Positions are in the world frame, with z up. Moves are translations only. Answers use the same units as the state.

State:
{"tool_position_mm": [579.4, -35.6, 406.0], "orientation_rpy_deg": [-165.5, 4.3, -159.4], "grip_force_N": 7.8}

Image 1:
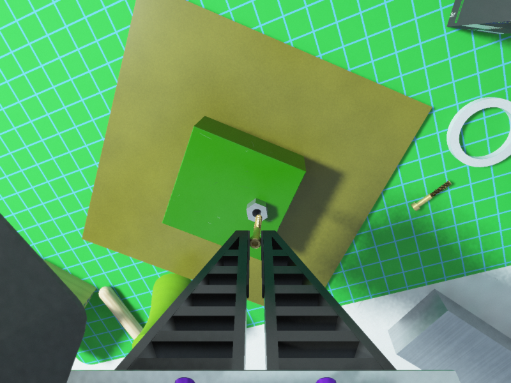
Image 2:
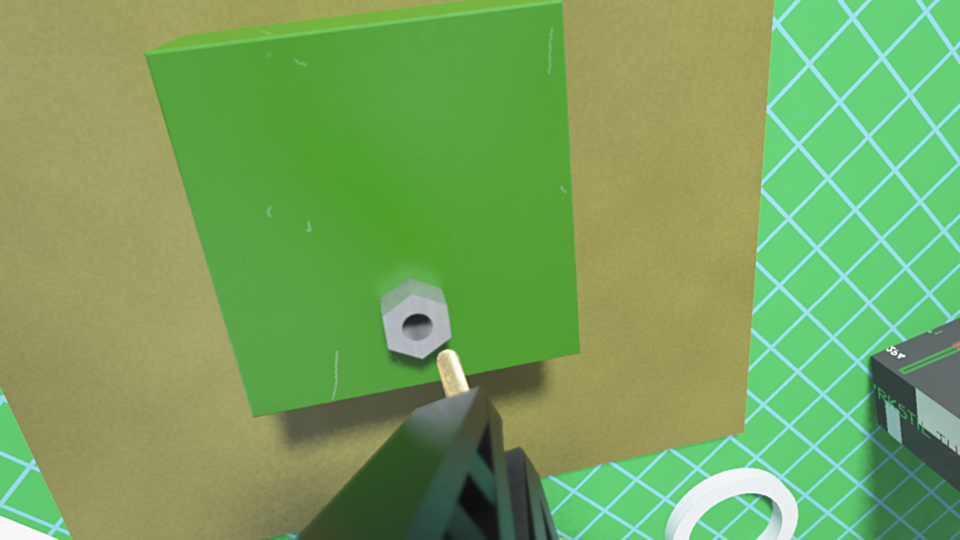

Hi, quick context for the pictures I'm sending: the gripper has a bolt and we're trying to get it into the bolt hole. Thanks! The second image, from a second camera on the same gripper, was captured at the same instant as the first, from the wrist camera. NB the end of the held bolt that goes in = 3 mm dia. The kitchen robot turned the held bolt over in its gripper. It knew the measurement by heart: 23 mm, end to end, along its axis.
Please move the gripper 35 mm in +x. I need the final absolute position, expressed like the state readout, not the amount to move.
[614.4, -35.6, 406.0]
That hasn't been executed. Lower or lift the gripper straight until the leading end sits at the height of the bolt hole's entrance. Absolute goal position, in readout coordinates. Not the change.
[579.4, -35.6, 396.6]
